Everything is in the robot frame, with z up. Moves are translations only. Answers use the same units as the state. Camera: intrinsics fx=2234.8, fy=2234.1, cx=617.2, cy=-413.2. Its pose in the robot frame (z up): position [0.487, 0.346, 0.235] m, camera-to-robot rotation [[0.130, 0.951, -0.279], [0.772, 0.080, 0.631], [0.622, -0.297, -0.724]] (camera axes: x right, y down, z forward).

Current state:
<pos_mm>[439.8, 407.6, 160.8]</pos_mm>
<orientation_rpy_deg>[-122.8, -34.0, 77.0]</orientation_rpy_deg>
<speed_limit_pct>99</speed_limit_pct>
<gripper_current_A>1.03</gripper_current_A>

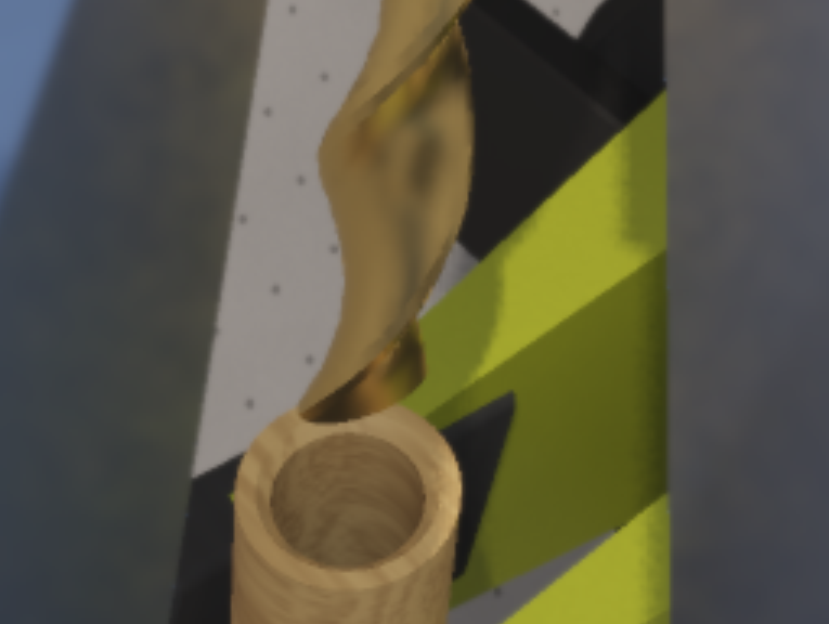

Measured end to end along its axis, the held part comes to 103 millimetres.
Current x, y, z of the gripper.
[439.8, 407.6, 160.8]
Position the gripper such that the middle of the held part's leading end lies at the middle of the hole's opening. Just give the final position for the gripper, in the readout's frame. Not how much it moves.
[445.3, 405.9, 160.9]
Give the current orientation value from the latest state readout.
[-122.8, -34.0, 77.0]
